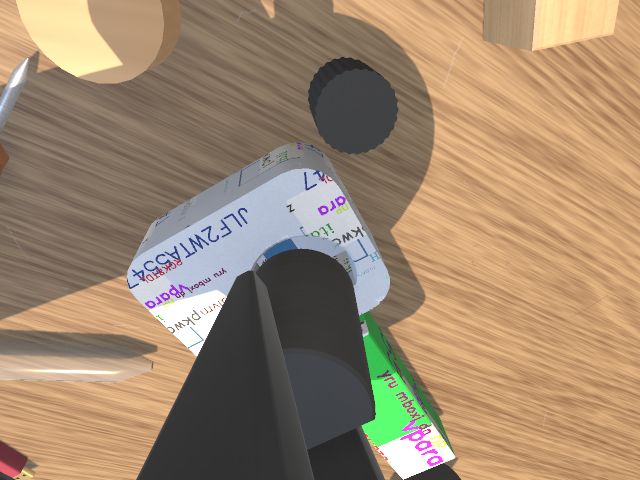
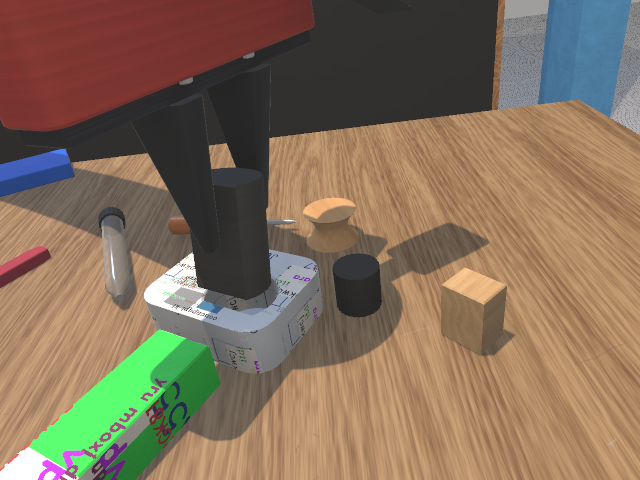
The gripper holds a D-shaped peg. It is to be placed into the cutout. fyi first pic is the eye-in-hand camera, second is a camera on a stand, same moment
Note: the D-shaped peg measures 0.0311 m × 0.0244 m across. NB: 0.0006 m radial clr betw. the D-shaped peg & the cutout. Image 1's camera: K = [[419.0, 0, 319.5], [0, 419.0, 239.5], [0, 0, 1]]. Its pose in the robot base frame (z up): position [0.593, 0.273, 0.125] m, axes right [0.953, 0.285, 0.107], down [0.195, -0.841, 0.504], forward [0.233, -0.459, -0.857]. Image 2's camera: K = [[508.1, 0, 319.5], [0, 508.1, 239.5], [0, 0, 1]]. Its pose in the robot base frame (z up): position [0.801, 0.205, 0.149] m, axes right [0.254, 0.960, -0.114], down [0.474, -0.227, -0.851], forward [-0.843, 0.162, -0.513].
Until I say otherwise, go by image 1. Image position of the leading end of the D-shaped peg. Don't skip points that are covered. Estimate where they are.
(302, 296)
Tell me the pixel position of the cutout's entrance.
(305, 283)
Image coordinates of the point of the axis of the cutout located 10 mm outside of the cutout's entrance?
(307, 304)
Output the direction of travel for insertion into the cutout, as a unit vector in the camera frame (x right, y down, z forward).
[-0.11, -0.50, 0.86]
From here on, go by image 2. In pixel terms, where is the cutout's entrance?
(240, 293)
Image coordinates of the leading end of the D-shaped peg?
(234, 285)
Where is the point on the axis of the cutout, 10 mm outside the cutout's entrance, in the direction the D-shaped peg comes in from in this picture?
(236, 274)
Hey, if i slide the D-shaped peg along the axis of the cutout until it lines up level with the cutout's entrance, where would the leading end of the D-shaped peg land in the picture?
(236, 293)
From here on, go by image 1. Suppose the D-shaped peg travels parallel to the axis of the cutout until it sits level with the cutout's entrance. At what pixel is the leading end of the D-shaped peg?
(301, 287)
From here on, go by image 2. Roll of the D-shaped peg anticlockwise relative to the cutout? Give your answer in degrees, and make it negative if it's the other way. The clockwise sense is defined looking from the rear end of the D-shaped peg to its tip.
1
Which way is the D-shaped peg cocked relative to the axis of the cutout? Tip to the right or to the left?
left
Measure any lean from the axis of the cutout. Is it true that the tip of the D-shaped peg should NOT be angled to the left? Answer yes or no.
yes
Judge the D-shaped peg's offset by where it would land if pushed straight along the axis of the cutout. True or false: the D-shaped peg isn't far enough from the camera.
False
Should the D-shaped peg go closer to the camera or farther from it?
Closer
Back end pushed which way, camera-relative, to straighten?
Toward the camera.
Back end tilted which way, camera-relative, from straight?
Away from the camera.
